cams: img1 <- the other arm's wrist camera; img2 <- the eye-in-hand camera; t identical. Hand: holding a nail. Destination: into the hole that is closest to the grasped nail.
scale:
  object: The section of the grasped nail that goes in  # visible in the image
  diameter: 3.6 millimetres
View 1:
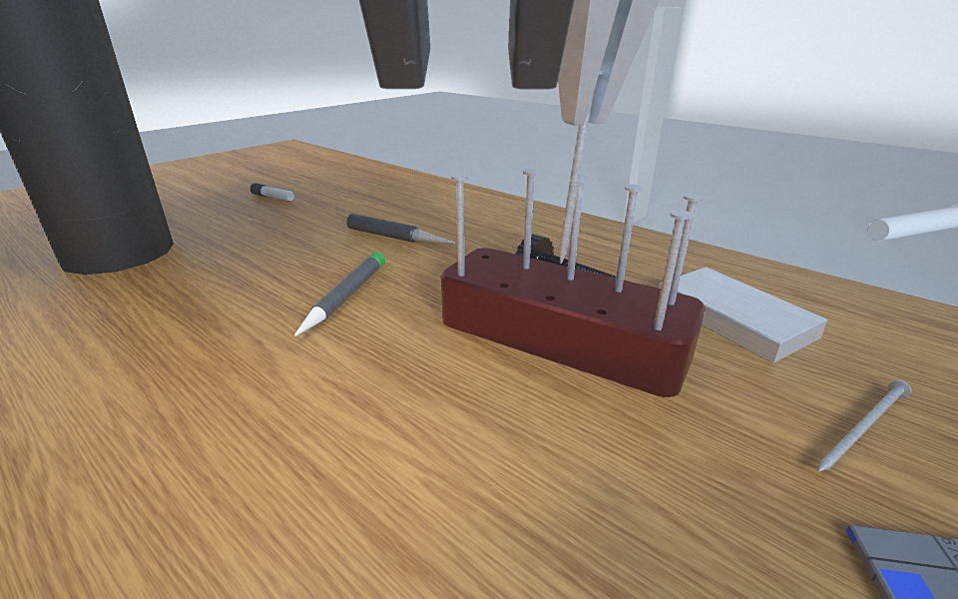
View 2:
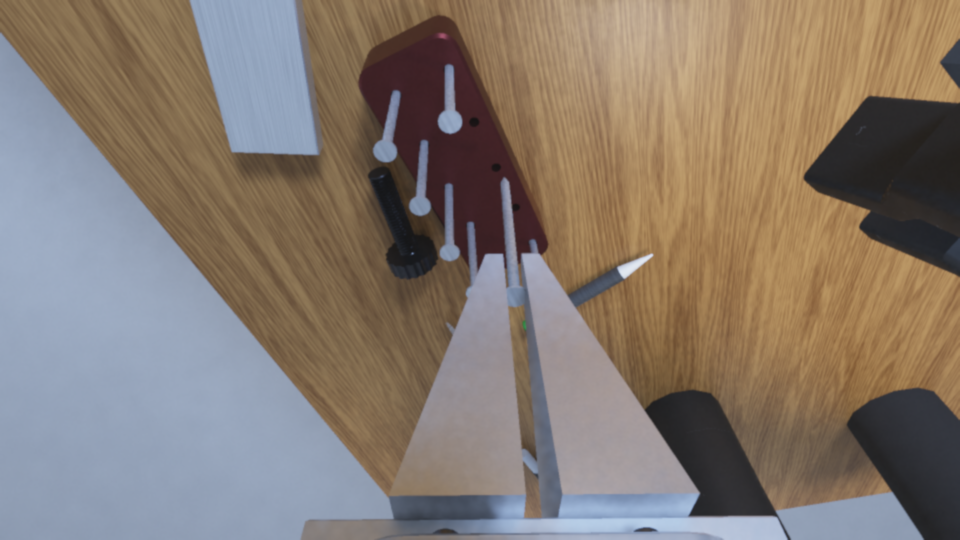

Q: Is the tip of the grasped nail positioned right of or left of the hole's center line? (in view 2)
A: right
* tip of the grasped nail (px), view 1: (561, 263)
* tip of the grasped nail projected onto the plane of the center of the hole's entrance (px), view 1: (557, 305)
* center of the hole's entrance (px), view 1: (550, 298)
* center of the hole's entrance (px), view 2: (496, 167)
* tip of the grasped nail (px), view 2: (504, 177)
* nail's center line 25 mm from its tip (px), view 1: (569, 209)
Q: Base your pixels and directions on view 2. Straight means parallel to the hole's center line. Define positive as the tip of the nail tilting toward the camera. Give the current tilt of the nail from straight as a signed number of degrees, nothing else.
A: -3
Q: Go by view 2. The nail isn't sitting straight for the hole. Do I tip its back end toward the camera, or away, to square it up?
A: Away
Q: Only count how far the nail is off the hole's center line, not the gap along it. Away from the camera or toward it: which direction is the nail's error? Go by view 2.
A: Toward the camera.
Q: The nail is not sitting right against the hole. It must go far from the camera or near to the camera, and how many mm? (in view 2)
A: Far from the camera, by 6 mm.
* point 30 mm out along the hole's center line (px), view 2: (501, 201)
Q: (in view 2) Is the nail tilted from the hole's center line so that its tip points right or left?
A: right
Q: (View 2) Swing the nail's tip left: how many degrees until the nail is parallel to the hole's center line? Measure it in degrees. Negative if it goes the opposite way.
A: 2
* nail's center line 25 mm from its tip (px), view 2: (507, 207)
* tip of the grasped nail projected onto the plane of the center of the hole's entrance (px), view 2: (500, 154)
